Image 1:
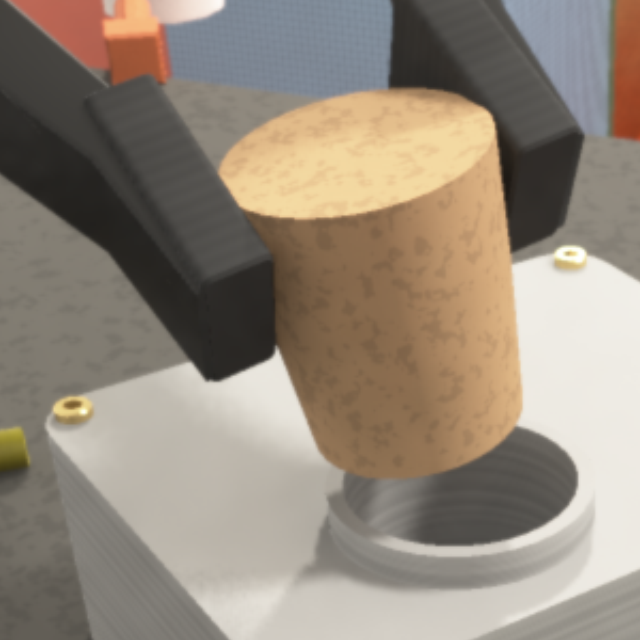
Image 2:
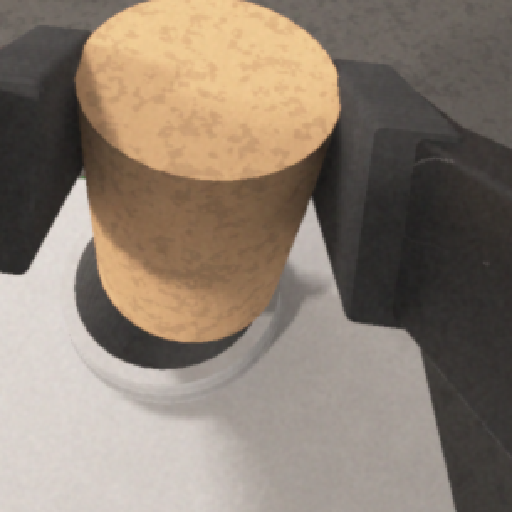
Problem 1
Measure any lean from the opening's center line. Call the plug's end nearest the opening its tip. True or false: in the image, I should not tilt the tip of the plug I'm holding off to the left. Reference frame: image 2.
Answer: True
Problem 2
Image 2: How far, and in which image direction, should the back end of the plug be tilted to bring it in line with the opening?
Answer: 8° to the left
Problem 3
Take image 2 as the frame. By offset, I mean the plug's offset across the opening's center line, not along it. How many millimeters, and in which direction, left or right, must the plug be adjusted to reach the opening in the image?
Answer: 4 mm, left
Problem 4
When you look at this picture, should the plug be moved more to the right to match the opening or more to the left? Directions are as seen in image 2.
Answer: left
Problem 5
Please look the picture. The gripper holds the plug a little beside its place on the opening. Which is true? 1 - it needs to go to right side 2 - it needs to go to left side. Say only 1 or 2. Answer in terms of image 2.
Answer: 2
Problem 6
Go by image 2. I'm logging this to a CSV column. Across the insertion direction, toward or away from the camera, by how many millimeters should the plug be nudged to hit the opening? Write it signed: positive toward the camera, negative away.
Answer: -4
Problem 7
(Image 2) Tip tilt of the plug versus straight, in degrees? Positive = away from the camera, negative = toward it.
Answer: +3°
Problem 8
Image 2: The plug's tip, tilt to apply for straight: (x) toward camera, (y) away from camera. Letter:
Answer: x
